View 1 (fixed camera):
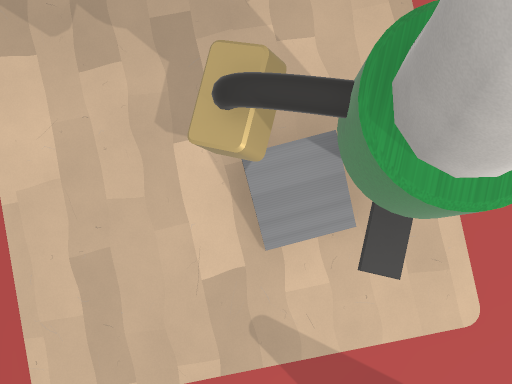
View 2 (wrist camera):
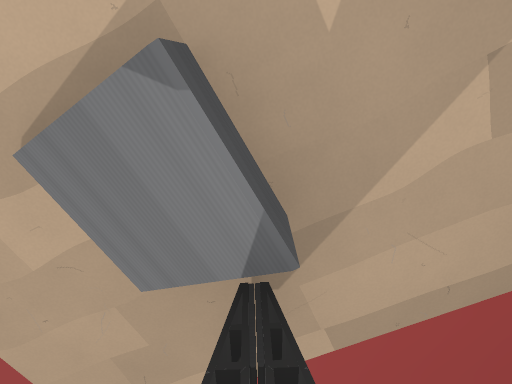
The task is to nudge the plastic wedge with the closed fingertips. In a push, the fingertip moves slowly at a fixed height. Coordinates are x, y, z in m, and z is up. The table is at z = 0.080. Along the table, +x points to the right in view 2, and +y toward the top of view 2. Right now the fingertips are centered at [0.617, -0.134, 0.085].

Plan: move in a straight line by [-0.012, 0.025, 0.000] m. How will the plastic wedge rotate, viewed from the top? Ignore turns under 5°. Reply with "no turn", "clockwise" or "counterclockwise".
no turn
